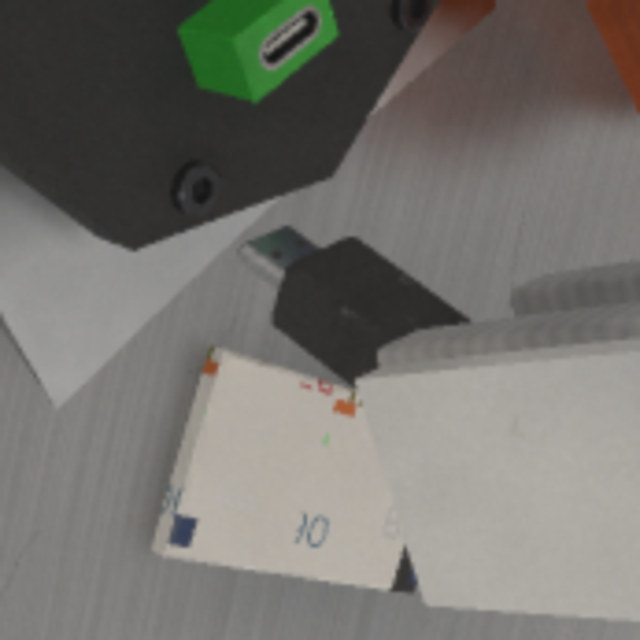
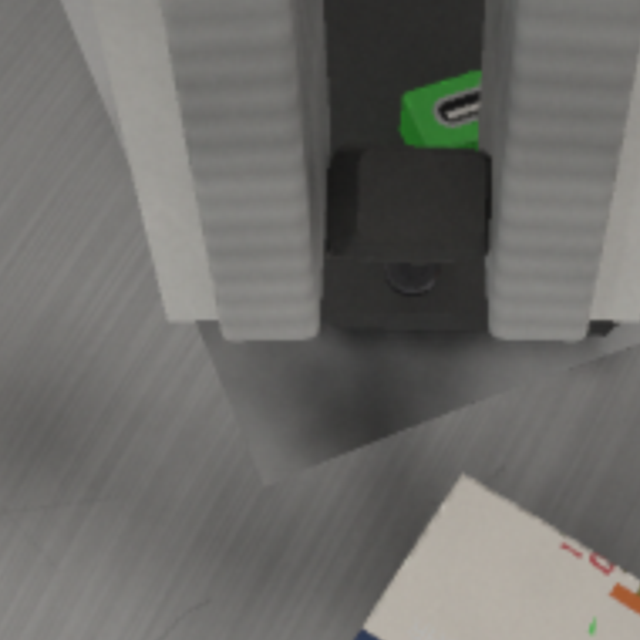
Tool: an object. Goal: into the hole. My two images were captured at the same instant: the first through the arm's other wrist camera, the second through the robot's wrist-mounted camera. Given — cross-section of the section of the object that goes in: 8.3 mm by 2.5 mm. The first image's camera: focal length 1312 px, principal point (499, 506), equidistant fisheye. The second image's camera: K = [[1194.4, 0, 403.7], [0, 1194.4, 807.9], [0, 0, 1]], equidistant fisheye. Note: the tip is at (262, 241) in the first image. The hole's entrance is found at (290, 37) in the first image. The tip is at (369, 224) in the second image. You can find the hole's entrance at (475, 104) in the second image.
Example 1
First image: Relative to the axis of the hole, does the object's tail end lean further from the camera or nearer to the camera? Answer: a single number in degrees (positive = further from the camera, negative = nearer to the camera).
11
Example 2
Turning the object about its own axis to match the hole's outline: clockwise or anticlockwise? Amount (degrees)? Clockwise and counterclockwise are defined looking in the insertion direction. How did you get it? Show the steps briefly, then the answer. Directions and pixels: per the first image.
Across its tip, its midline runs from (260, 251) to (265, 232)
Matched to the hole, that would run from (263, 249) to (262, 234)
So it's rolled about 23° clockwise
=> 23° anticlockwise
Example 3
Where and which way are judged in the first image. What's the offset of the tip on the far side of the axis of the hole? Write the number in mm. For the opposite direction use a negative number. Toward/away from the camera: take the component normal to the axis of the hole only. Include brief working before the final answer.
The first image: tip at (262, 241), hole at (290, 37)
The second image: tip at (369, 224), hole at (475, 104)
Let g be the gap along the axis, d the offset away from the first image's camera, and s the offset downward in the first image
s ≈ 21.7 mm
In the first image it looks 2.0 mm out along the axis: 0.73 g + 0.68 d - 0.07 s = 2.0
In the second image it looks -7.5 mm across the axis (right is positive): 0.98 d - 0.2 s = -7.5
Solving: g = 7.8 mm, d = -3.2 mm
=> -3.2
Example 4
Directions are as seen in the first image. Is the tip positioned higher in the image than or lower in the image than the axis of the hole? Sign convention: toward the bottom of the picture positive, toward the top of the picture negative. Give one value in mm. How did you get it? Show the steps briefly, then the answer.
Tip at (262, 241), hole at (290, 37)
Gap along the axis ≈ 7.7 mm
Pushed straight in, it lands at (212, 224)
Its miss has a component of 201.0 px toward the bottom of the picture
Scale that way ≈ 9.25 px/mm
Offset = 201.0 / 9.25 = 21.7 mm
=> 21.7
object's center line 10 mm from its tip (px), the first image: (332, 293)
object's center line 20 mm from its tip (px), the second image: (386, 215)
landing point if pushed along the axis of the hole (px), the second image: (368, 249)
